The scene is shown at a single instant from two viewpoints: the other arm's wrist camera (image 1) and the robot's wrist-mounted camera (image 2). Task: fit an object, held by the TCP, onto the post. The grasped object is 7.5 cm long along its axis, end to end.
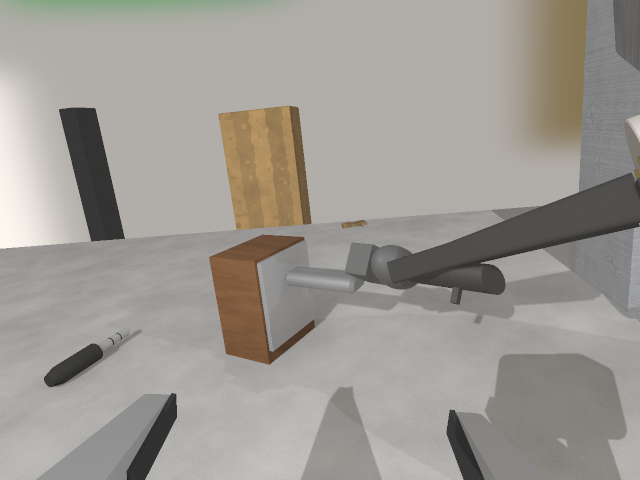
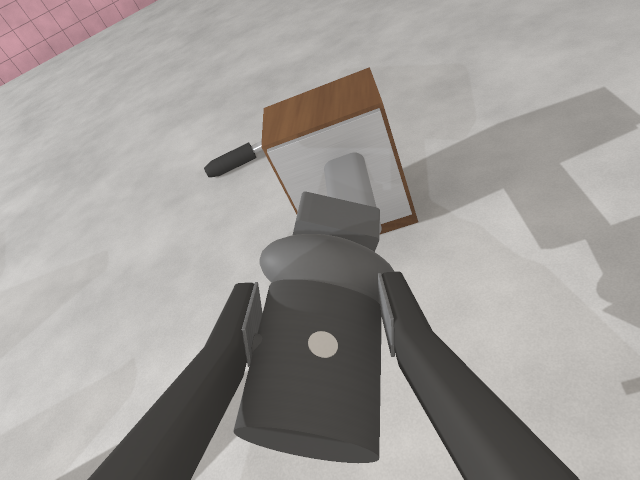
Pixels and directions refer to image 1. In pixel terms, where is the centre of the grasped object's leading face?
(360, 263)
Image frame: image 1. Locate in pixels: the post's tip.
(359, 282)
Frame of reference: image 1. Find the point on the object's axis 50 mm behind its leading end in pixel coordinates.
(443, 273)
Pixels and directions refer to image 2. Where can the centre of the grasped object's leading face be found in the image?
(335, 219)
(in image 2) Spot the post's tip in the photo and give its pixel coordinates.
(357, 236)
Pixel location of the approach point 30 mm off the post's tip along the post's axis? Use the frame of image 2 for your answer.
(369, 301)
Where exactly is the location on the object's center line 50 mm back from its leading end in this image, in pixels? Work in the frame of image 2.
(319, 347)
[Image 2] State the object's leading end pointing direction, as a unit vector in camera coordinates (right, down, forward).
[0.11, -0.68, 0.72]
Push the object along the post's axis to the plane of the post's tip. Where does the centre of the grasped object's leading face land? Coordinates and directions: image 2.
(334, 211)
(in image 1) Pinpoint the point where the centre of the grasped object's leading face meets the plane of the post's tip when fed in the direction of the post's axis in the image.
(354, 262)
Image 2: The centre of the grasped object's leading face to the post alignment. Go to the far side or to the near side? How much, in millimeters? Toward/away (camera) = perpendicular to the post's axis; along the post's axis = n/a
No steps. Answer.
far side, 12.8 mm
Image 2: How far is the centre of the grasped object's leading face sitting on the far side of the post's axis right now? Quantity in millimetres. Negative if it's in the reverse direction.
-12.8
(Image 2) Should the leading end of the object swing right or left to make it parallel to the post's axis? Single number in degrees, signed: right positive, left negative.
-10
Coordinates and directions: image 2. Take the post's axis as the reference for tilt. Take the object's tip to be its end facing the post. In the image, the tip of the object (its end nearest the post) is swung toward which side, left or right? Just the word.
right
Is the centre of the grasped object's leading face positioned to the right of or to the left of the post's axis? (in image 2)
left
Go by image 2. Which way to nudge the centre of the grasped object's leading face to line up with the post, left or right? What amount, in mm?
right, 6.3 mm
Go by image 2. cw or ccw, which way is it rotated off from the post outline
cw
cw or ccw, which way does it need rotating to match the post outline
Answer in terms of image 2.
ccw
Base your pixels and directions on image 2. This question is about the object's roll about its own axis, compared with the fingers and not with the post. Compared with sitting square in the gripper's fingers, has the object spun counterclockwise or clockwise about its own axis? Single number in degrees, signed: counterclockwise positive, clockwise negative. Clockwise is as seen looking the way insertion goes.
-16
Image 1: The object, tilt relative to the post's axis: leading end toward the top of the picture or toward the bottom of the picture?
up
